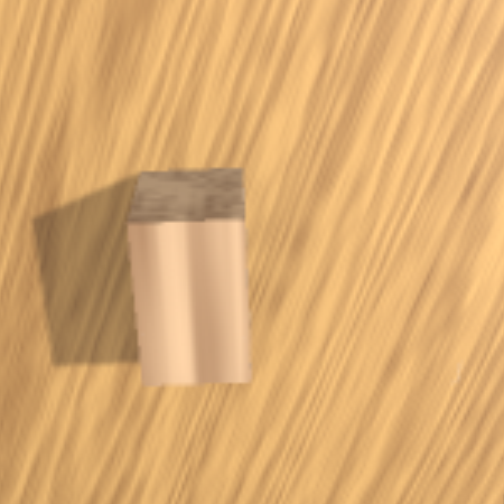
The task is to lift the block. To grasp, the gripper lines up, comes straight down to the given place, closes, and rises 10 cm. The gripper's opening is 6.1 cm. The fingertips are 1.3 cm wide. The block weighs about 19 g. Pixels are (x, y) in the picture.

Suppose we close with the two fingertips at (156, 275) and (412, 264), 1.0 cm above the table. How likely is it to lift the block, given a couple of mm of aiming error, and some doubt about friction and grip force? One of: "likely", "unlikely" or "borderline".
unlikely
